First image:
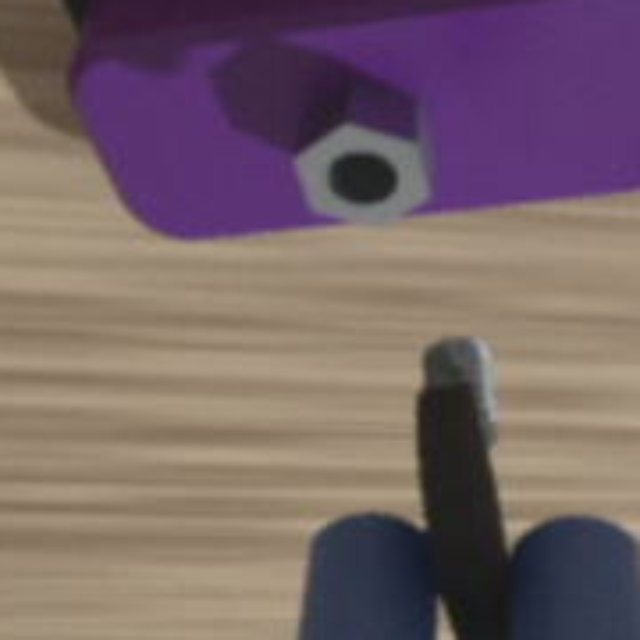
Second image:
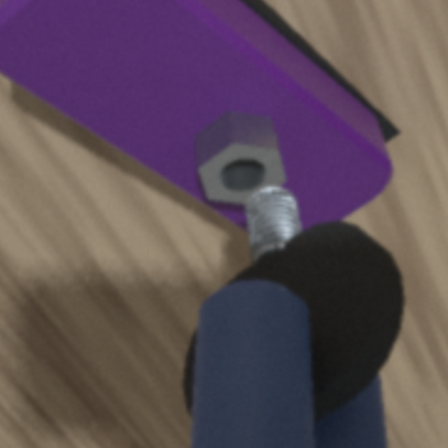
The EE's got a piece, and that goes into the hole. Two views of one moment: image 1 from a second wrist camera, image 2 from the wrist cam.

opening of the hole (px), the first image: (362, 178)
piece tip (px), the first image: (455, 356)
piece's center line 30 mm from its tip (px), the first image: (474, 590)
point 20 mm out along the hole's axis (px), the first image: (350, 303)
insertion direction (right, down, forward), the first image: [0.02, -0.75, 0.66]
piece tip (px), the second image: (270, 204)
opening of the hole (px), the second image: (242, 175)
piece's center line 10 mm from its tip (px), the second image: (278, 254)
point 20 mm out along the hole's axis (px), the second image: (257, 266)
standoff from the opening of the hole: 19.6 mm
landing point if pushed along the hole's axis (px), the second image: (254, 115)
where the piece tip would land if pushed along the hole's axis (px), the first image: (457, 235)
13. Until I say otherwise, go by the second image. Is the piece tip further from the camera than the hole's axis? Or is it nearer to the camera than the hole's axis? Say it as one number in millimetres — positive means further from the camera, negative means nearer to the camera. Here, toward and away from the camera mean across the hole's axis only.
-14.3
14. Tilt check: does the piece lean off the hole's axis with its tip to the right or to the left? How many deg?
right, 2°
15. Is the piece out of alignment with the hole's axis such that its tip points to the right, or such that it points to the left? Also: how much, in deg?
right, 2°
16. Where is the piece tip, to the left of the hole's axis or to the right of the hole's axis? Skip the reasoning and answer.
right
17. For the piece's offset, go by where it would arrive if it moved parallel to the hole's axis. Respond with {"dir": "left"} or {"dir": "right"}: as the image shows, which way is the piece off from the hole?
{"dir": "right"}
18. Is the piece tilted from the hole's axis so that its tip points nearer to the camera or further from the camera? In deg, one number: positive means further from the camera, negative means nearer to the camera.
4
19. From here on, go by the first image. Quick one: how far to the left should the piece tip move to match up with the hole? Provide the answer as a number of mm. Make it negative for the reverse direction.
12.1
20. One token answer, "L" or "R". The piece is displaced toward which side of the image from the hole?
R
